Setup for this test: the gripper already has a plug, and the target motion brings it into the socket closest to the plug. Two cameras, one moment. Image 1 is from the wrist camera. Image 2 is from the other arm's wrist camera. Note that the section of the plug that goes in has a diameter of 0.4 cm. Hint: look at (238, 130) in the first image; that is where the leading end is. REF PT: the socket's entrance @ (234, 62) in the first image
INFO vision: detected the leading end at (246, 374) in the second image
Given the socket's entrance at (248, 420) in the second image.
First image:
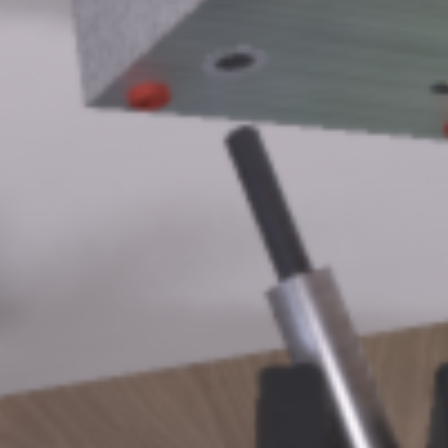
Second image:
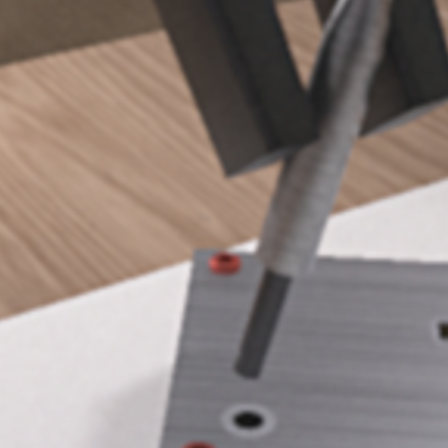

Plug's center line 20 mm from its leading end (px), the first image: (304, 298)
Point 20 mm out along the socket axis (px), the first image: (262, 230)
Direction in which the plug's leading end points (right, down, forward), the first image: [-0.34, -0.93, 0.12]
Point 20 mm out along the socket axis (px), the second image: (252, 294)
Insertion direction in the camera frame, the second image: [0.02, 0.88, 0.48]
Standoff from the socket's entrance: 8 mm
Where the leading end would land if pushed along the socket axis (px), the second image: (244, 423)
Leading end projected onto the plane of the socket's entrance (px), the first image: (228, 64)
